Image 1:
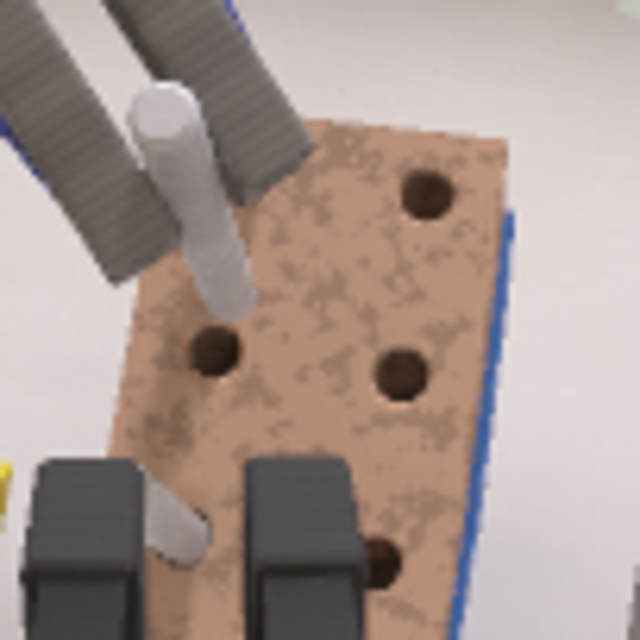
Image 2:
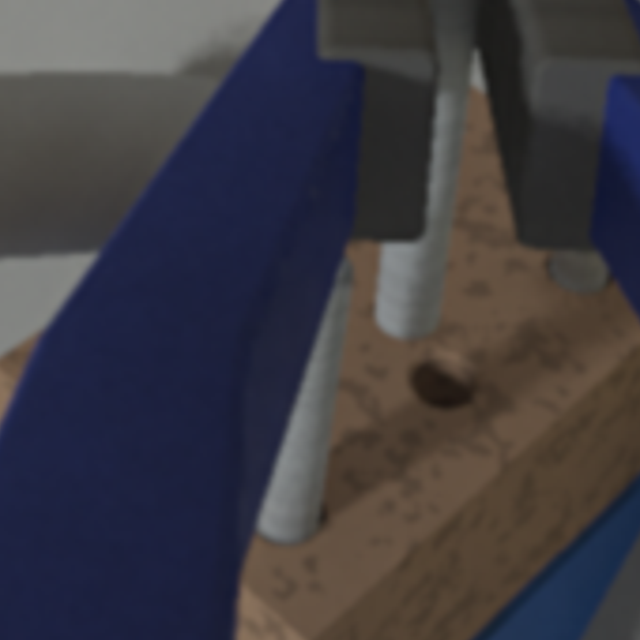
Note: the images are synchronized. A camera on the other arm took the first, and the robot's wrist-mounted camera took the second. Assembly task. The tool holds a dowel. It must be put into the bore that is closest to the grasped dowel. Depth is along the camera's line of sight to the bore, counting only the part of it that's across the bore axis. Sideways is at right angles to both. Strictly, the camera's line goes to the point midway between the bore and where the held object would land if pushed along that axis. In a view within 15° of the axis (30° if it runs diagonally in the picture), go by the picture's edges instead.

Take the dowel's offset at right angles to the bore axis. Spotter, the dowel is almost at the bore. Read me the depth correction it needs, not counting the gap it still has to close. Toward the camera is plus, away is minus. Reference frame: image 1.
+1.9 mm
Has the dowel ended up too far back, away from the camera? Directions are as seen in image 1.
Yes
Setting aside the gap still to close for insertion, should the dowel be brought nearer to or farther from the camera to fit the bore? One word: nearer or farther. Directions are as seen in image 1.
nearer
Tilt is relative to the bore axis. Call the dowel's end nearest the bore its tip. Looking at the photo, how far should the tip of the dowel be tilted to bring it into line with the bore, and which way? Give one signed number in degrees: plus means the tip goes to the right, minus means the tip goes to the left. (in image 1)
2°
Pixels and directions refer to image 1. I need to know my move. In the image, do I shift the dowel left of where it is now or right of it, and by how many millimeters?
Left of it, 5.6 mm
